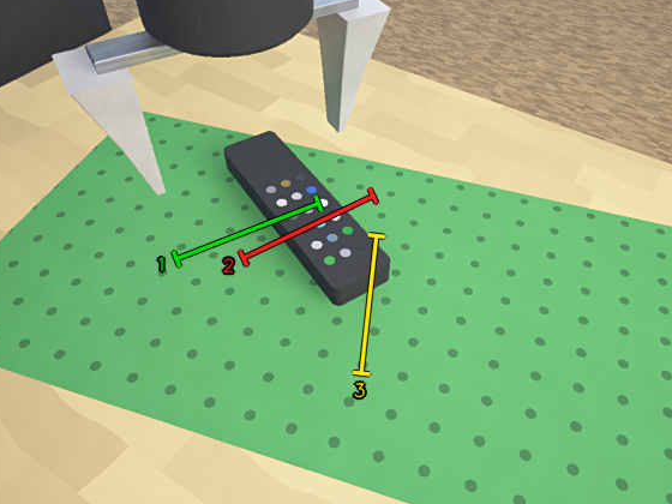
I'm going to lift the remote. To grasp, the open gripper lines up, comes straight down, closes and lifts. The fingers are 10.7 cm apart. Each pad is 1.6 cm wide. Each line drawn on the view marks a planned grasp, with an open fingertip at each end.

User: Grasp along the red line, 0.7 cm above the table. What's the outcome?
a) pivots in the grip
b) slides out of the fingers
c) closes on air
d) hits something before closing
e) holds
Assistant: e
